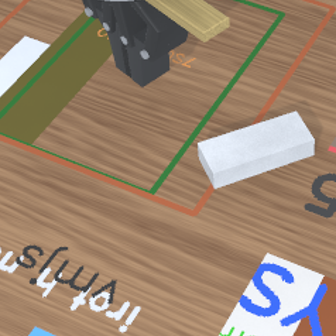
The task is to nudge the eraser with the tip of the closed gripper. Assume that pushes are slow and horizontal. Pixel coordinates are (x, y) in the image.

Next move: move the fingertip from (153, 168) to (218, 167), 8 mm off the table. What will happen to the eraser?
It slides, and turns counterclockwise by about 20° (seen from above).
